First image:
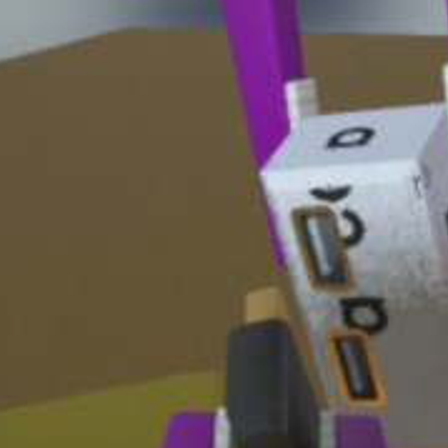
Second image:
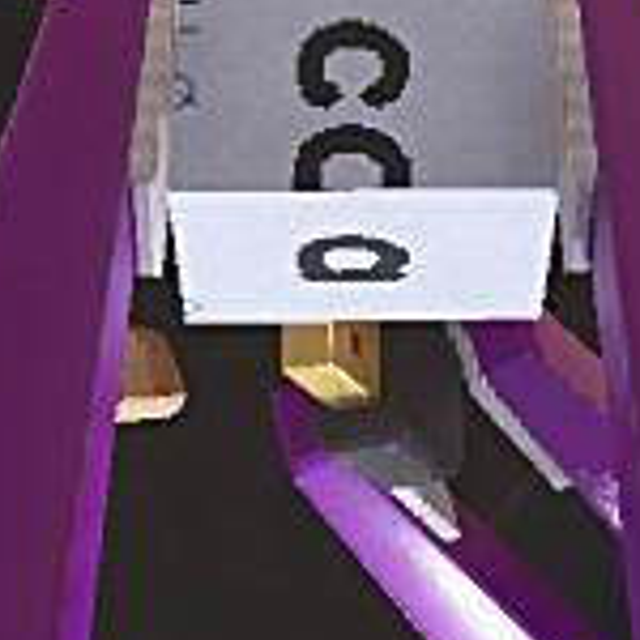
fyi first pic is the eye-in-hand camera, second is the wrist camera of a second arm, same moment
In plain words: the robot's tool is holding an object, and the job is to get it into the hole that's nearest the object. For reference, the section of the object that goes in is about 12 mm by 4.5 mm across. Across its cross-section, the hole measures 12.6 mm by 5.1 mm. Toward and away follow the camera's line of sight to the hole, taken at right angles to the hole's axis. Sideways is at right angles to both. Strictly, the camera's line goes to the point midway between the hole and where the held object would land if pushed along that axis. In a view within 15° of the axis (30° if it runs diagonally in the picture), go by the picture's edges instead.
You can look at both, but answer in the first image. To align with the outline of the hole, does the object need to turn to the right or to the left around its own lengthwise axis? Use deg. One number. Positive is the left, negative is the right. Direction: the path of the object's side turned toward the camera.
0
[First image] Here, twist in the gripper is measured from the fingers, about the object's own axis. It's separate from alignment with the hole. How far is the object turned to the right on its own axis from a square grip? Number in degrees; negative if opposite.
-17
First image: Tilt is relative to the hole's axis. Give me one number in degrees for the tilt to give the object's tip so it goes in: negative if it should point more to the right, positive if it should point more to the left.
-18°
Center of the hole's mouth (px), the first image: (322, 249)
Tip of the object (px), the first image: (274, 323)
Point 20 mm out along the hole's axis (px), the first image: (277, 320)
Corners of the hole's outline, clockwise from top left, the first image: (296, 214), (328, 211), (347, 284), (317, 285)
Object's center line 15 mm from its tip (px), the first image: (274, 389)
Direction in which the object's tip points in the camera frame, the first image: [-0.06, -0.57, 0.82]
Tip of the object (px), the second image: (306, 296)
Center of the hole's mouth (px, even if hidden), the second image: (301, 176)
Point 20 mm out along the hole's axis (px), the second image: (306, 289)
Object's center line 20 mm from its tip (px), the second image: (386, 364)
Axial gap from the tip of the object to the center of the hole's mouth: 21.0 mm
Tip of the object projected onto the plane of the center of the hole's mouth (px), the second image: (301, 178)
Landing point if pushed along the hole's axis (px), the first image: (322, 248)
